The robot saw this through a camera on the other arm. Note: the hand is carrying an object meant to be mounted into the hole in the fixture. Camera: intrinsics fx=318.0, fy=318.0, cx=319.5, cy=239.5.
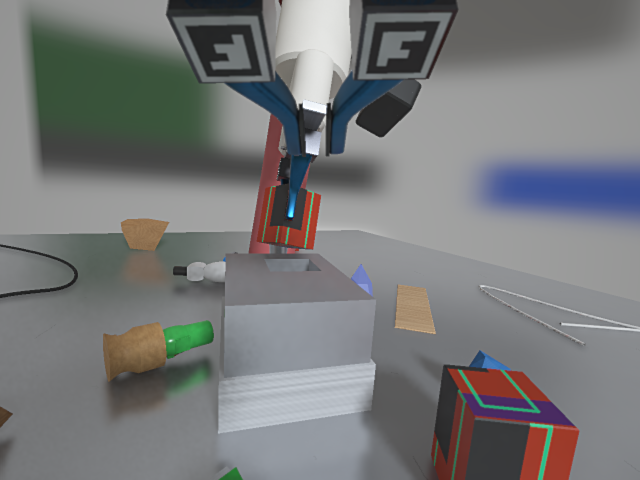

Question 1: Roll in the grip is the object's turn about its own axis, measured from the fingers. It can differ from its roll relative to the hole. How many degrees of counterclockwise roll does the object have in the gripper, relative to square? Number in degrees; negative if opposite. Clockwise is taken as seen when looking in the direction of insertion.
30.3
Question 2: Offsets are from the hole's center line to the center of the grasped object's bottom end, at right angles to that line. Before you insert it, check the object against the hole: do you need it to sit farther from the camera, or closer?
Closer
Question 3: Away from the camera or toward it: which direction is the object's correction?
Toward the camera.
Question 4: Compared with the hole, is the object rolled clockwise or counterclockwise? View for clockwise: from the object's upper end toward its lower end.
counterclockwise
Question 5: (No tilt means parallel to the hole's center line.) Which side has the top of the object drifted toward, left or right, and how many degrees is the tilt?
Right, 6.1°
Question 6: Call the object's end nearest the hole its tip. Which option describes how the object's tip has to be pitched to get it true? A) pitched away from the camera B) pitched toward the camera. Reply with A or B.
A
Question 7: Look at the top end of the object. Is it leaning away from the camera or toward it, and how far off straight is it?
Away from the camera, 14.8 degrees
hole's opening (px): (291, 264)
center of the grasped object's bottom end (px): (284, 245)
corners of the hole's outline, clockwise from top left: (264, 259), (309, 258), (321, 270), (270, 271)
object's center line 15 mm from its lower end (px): (287, 226)
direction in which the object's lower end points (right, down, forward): [-0.14, 0.98, -0.10]
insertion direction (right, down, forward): [-0.06, 0.98, 0.17]
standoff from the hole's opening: 6 mm
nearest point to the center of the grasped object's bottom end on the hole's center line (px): (292, 256)
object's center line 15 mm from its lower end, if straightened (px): (285, 226)
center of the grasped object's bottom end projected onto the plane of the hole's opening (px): (284, 253)
